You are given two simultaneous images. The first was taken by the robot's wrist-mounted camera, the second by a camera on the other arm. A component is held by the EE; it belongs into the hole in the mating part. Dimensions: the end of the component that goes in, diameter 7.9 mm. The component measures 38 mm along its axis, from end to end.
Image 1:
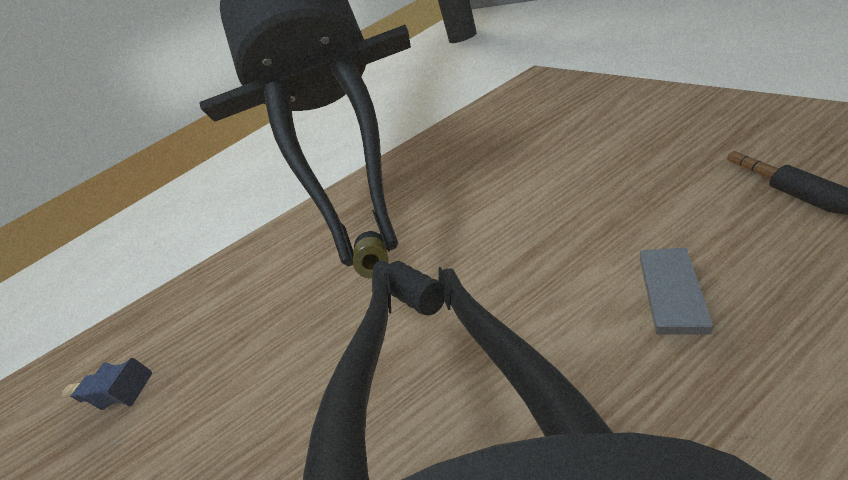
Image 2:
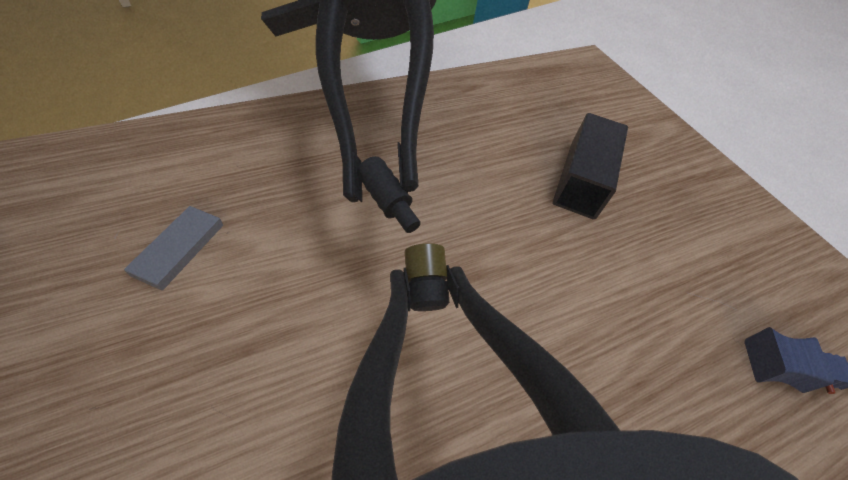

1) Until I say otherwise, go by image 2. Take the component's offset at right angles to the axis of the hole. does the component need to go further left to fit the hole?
no
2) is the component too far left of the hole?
yes
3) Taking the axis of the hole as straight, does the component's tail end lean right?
No
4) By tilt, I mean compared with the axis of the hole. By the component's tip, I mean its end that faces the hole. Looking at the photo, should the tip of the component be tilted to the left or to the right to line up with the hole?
To the left.
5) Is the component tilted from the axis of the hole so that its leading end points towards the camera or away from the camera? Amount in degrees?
8° towards
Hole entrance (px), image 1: [370, 262]
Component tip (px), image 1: [379, 268]
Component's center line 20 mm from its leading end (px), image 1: [405, 283]
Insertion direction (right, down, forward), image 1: [-0.14, -0.32, 0.94]
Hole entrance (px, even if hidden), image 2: [424, 249]
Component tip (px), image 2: [413, 227]
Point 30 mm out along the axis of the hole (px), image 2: [419, 185]
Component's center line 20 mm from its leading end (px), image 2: [389, 194]
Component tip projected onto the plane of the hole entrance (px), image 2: [415, 250]
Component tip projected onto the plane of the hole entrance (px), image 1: [379, 260]
